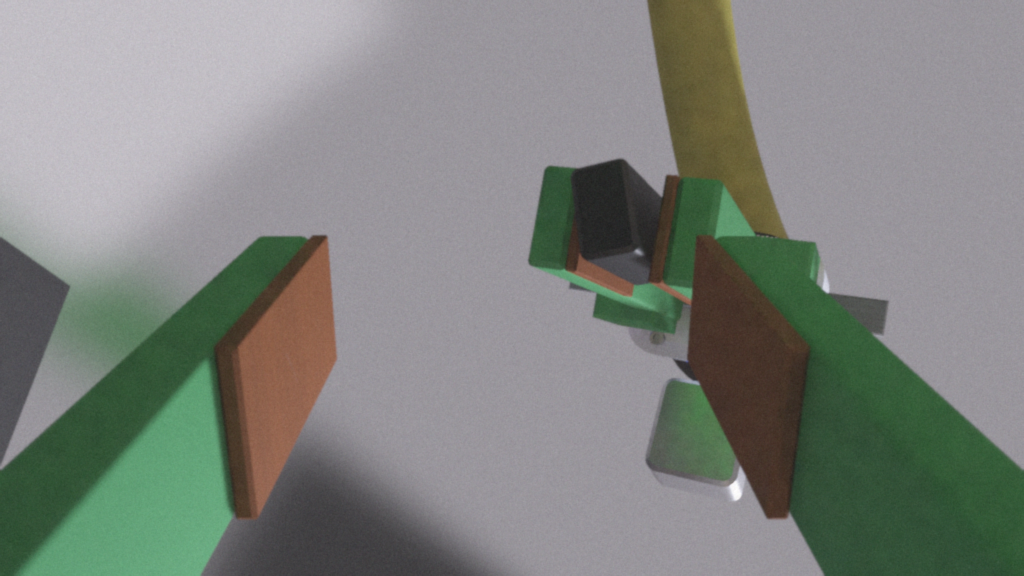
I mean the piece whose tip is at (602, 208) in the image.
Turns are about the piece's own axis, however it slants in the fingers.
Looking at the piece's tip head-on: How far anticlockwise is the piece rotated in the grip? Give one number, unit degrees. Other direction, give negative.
18
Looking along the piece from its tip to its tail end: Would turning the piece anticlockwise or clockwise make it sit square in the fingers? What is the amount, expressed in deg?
18° clockwise
